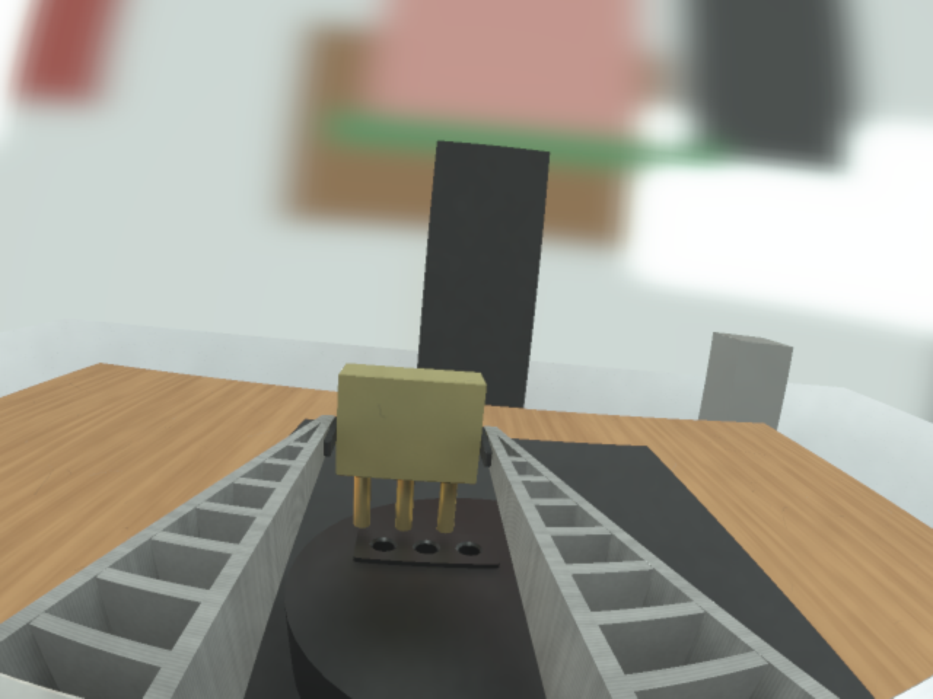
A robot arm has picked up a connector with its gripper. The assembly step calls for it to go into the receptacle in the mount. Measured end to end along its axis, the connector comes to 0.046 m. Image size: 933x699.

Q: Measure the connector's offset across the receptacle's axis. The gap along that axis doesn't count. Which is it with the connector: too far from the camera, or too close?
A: Too far from the camera, 6 mm.
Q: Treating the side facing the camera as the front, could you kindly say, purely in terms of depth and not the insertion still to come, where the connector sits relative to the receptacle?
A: Behind it
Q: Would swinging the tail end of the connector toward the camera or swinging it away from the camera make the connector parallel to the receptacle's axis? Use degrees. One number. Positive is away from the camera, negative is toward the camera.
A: 0.0
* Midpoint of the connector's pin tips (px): (403, 526)
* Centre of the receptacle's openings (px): (426, 546)
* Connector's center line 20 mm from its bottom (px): (406, 464)
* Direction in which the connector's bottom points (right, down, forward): [-0.09, 0.98, 0.17]
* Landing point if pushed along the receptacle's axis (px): (403, 535)
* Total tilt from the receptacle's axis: 0.0 degrees
